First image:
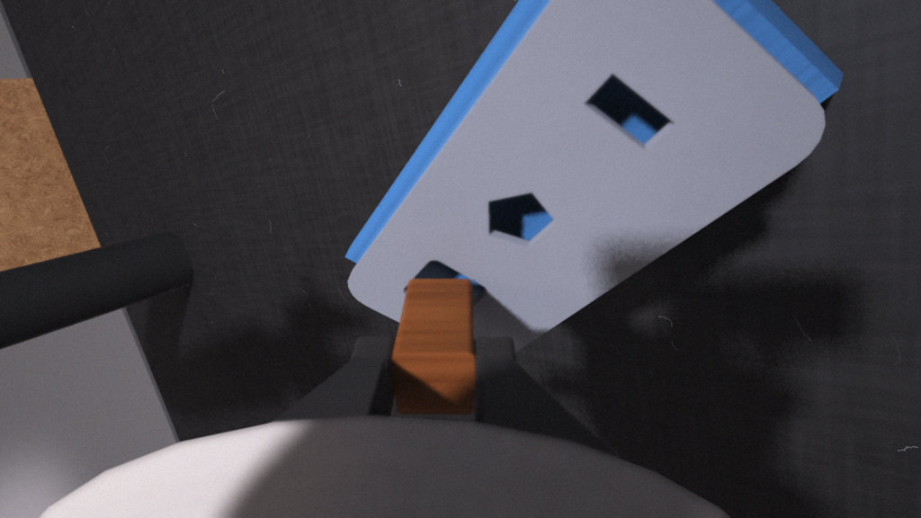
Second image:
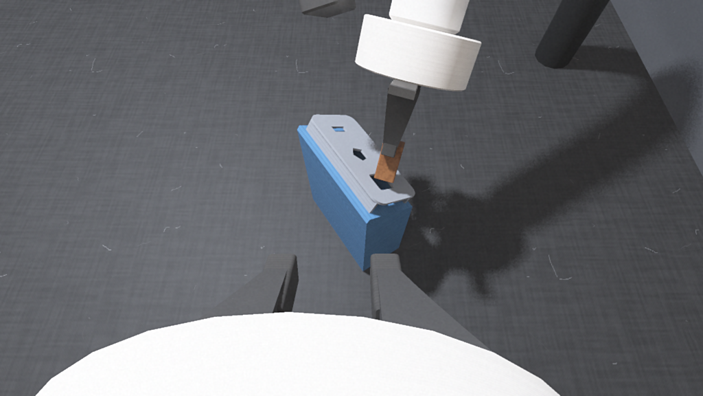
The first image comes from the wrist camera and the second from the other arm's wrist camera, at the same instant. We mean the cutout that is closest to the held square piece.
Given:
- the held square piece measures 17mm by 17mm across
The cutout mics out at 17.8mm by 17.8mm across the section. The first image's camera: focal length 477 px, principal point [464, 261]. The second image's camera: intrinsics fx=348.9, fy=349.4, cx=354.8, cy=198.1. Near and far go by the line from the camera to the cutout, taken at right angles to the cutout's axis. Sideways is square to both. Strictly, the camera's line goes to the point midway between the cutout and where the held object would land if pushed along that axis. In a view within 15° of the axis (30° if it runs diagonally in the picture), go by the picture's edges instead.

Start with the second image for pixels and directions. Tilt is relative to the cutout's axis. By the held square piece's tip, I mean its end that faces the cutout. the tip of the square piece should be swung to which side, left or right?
left

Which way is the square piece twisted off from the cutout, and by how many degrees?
Counterclockwise, 34°

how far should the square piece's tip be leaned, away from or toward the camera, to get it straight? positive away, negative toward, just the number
+7°

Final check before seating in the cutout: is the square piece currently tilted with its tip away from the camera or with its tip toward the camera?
It is tilted with its tip 7° toward the camera.

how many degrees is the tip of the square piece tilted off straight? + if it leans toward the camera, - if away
+7°
